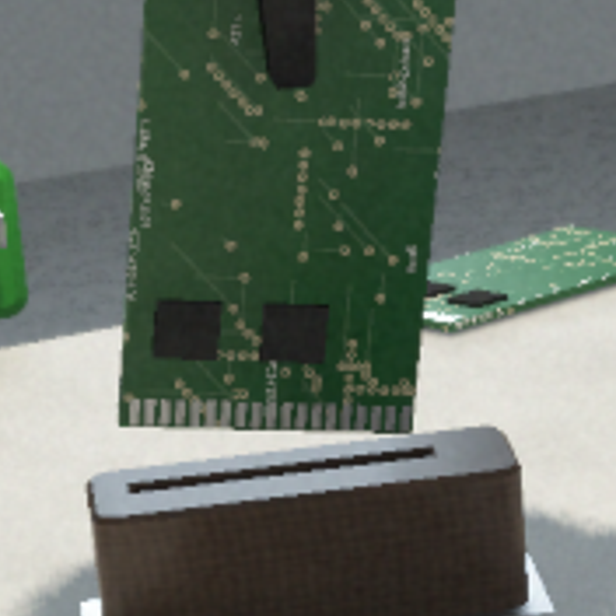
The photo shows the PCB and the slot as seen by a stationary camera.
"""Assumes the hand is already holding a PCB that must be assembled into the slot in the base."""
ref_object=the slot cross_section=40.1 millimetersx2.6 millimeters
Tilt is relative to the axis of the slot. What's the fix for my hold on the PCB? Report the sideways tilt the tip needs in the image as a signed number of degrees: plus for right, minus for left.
9°
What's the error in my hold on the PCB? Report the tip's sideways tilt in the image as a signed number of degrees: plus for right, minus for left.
-9°
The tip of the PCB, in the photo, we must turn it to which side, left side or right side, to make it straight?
right
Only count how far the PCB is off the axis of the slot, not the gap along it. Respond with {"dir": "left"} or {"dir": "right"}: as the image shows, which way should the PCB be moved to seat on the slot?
{"dir": "right"}
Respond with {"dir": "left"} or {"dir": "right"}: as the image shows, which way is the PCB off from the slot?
{"dir": "left"}
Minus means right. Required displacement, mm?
-1.7 mm
